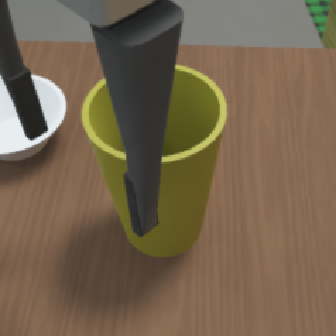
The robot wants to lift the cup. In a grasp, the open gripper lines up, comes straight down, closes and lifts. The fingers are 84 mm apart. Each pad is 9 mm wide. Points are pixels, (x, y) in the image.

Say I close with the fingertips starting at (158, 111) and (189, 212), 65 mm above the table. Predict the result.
It's held firmly, and lifts cleanly.
